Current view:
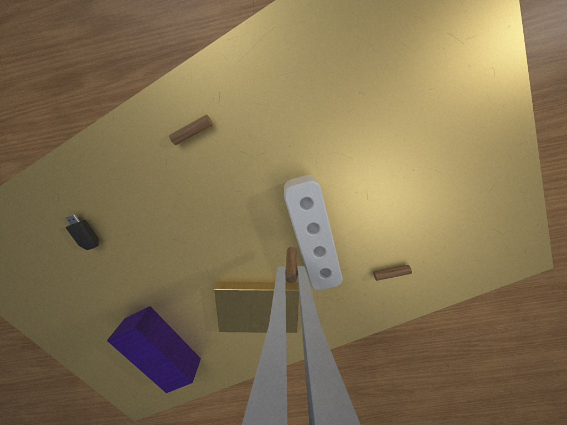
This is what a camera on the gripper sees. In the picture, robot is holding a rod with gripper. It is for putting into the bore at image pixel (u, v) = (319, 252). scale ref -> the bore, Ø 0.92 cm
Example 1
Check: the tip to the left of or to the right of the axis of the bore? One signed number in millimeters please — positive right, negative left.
-20.3
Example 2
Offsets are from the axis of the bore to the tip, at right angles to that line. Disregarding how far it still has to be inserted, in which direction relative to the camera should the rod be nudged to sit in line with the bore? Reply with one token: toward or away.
away
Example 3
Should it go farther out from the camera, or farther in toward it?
Farther out from the camera, 6.2 mm.
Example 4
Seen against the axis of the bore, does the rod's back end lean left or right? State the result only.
left
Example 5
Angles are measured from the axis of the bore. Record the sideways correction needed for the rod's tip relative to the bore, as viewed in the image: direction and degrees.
Left, 3.2°
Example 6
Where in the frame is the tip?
(291, 251)
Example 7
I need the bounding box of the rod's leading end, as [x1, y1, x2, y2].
[286, 246, 297, 255]
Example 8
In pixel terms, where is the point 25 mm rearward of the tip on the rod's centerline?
(291, 272)
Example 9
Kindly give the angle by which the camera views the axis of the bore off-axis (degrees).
32.2 deg
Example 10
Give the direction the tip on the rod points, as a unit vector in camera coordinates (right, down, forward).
[0.05, -0.41, 0.91]
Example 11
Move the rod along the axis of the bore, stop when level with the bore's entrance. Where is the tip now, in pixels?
(291, 249)
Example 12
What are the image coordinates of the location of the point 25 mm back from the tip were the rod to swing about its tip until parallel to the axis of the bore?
(293, 271)
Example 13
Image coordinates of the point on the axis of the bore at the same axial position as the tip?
(319, 253)
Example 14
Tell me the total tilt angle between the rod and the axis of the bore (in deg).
4.2 deg
